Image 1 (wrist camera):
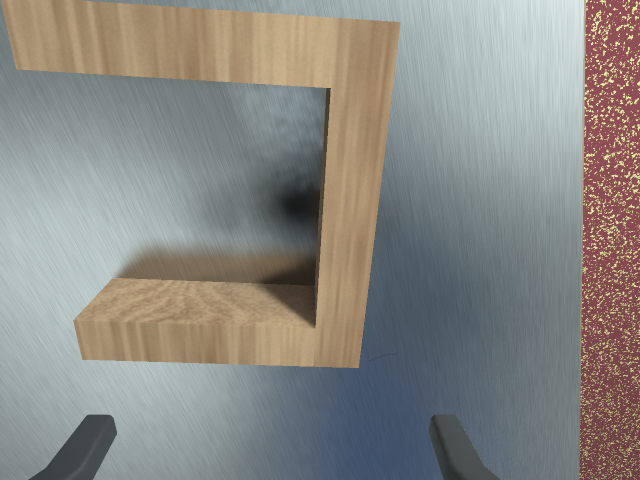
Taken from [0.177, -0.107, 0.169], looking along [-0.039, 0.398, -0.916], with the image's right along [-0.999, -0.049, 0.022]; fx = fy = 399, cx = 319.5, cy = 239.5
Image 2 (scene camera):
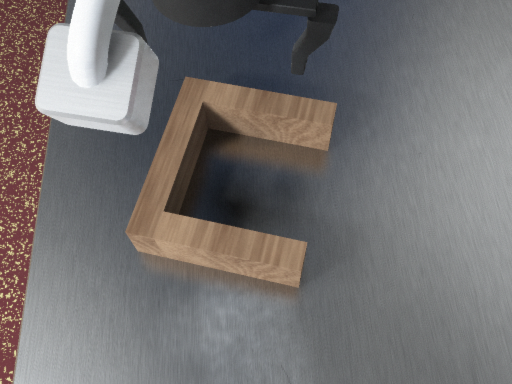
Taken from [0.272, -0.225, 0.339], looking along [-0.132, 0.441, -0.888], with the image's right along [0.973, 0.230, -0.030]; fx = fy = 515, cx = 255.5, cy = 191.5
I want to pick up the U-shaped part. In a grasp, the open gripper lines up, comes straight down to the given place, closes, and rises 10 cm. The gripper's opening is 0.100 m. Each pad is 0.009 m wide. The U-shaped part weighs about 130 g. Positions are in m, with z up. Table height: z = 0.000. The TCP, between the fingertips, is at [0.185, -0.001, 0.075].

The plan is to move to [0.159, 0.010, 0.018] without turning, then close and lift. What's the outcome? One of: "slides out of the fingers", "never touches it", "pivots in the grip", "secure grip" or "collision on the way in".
collision on the way in

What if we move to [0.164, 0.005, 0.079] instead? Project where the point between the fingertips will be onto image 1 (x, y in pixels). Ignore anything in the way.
[338, 450]

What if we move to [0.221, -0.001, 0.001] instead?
[212, 297]

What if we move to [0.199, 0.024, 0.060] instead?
[239, 439]

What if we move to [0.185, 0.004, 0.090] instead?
[270, 477]
